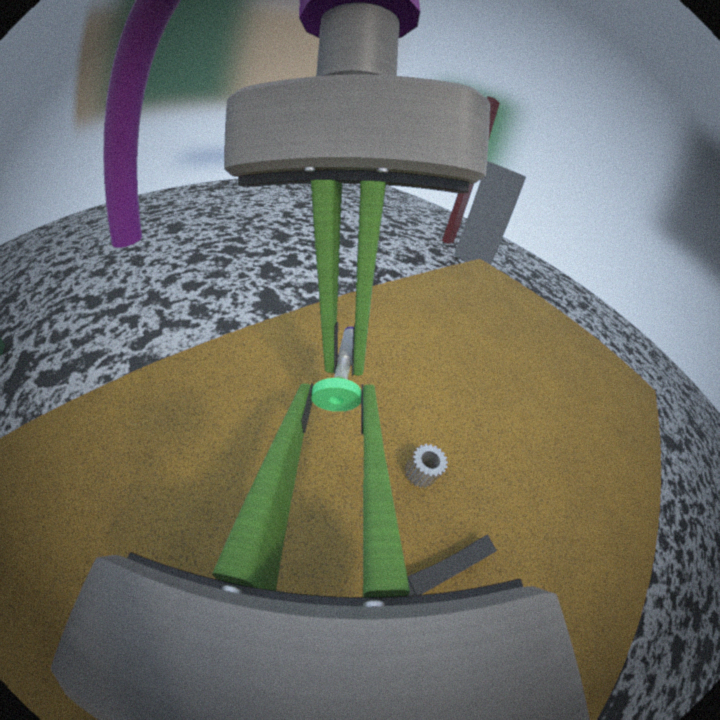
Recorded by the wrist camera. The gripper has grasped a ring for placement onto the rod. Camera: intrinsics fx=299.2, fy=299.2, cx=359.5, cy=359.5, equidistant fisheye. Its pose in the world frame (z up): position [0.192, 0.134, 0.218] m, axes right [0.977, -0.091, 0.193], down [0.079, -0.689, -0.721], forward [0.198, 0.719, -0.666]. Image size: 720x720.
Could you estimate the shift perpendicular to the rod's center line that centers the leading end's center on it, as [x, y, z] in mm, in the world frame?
[0.5, -0.2, -4.0]
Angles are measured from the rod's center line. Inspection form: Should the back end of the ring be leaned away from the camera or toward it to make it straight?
The back end should be leaned 12° toward the camera.
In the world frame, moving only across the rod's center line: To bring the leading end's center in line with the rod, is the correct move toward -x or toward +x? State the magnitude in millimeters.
0 mm
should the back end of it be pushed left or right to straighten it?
left
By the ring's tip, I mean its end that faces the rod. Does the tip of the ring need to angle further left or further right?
Further right
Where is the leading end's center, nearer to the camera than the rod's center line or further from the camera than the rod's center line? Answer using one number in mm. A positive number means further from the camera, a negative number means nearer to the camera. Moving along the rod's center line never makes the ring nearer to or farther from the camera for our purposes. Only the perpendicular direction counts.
-4
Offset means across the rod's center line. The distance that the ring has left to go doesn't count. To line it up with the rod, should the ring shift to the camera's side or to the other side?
the other side
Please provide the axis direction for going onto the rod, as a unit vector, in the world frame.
[0.21, 0.98, -0.04]
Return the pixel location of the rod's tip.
(340, 380)
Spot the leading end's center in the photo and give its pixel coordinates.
(336, 391)
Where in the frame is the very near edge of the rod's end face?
(341, 376)
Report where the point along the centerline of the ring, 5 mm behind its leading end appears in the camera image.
(336, 399)
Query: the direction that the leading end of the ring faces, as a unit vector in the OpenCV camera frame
[0.01, -0.80, 0.60]
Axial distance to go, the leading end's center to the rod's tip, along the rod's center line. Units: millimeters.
13 mm
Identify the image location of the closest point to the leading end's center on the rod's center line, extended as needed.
(336, 396)
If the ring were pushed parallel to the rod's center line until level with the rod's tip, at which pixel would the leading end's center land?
(340, 376)
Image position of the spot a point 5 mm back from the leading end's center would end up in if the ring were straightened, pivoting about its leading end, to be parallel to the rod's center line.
(335, 397)
